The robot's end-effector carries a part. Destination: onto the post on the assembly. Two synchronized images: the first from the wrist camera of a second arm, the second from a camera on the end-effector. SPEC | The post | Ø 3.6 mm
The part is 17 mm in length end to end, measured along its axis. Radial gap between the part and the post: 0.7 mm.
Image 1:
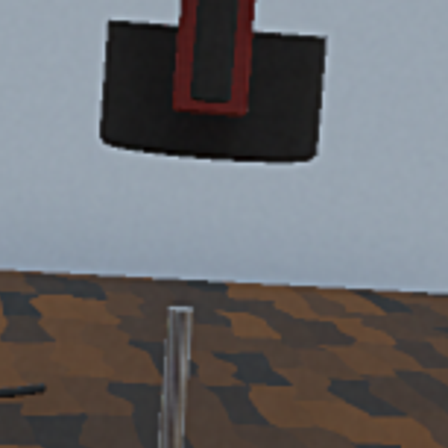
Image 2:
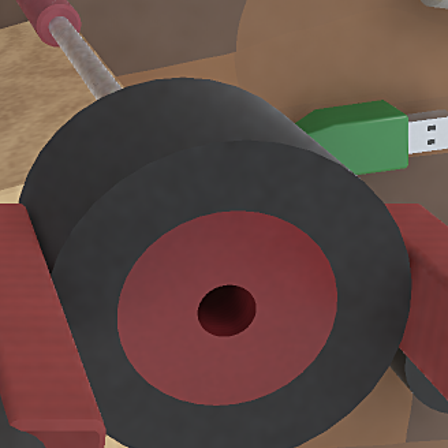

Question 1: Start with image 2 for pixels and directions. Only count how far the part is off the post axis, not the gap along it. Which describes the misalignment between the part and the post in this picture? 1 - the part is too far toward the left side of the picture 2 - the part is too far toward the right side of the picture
1
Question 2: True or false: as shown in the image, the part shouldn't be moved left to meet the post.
True
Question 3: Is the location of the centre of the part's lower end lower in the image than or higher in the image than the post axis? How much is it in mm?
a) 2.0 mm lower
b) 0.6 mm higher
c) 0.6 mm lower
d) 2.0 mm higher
a
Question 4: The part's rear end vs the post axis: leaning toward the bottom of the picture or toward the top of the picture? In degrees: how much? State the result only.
0°
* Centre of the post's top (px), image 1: [181, 308]
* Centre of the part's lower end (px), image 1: [207, 150]
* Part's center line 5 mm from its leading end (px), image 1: [210, 115]
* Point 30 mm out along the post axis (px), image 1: [197, 100]
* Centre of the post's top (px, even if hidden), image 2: [130, 122]
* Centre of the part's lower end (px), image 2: [166, 220]
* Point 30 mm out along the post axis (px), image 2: [211, 233]
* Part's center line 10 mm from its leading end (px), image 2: [198, 268]
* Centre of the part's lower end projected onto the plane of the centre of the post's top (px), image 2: [112, 137]
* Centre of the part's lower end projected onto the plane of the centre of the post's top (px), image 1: [194, 312]
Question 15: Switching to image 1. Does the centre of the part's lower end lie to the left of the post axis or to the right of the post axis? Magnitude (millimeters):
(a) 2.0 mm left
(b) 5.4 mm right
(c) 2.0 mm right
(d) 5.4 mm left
c
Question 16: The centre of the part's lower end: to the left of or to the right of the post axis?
Right
